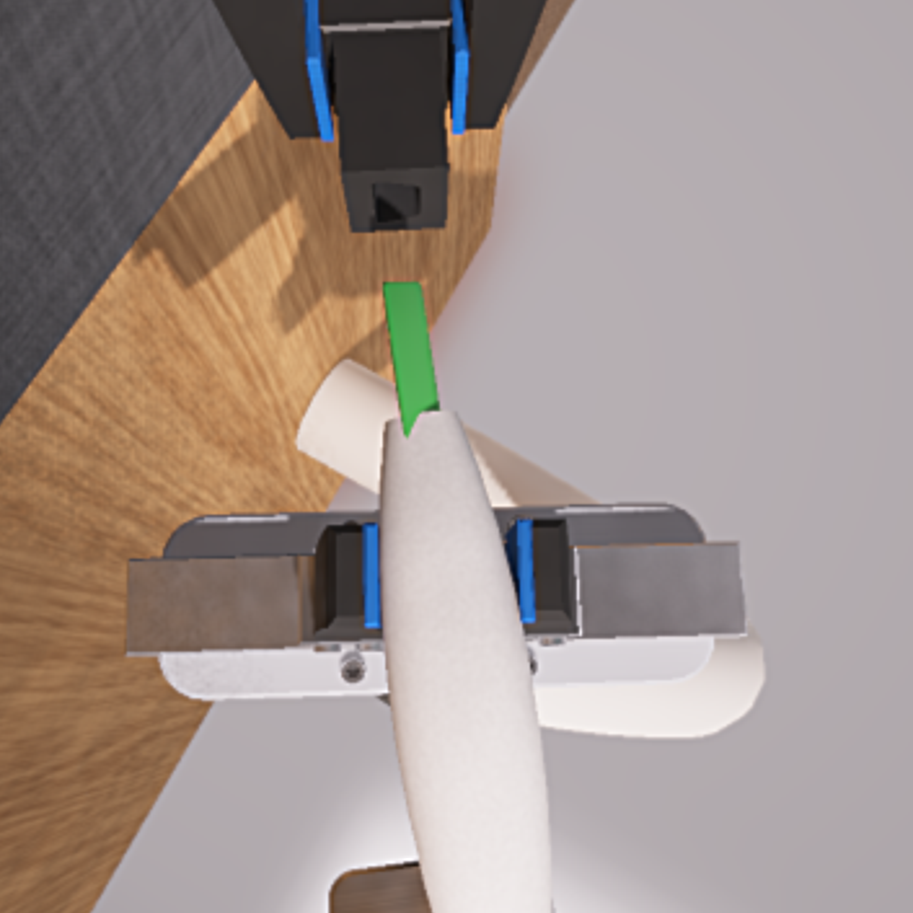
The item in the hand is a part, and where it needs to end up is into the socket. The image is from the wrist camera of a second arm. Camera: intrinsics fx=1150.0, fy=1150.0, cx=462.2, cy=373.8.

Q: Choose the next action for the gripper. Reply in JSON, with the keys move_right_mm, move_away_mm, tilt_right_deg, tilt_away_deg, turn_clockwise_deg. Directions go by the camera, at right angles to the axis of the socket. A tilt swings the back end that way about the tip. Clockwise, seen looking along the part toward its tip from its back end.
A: {"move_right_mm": 0.1, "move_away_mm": -3.0, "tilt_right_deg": -5, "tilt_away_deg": 0, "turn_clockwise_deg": 0}
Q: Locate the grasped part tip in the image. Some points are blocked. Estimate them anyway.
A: (402, 293)
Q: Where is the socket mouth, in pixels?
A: (397, 202)
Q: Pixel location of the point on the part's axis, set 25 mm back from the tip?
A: (431, 490)
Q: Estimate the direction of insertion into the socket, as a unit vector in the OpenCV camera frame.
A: [-0.07, -0.97, 0.22]
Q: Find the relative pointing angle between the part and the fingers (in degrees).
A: 90
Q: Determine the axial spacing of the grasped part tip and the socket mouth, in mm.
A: 11
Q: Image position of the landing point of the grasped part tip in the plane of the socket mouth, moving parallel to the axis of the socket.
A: (397, 211)
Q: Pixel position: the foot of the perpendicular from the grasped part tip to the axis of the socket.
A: (402, 286)
